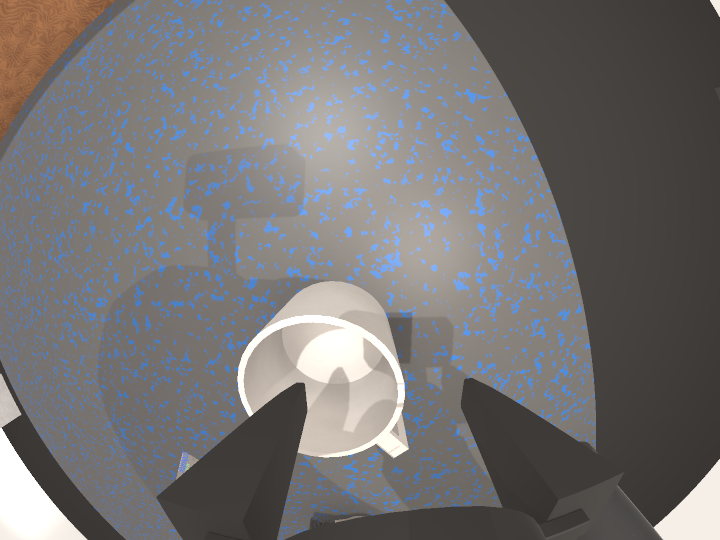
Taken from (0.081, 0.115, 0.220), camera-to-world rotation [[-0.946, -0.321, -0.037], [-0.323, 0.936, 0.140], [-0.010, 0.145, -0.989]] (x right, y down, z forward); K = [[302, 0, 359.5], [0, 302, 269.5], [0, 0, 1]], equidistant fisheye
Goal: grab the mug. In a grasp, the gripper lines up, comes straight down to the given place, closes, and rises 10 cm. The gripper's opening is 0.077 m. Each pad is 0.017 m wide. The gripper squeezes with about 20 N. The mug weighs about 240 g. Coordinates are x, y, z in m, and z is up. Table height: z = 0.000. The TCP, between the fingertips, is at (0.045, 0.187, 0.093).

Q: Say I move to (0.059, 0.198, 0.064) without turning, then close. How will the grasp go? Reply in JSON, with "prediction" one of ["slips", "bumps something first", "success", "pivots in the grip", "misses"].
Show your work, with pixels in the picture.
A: Open fingertips: (286, 377) and (418, 376)
Their height above the table: 0.064 m
Way in: clear.
The fingers overlap it by 0.023 m from their tips.
Width at the pads: 0.004 m
Once gripped, the pads press on it about 10° from head-on.
Weight: about 240 g
Center of mass: (334, 361), 0.038 m horizontally from the middle of where it's gripped
The pads can hold that.
Answer: {"prediction": "success"}
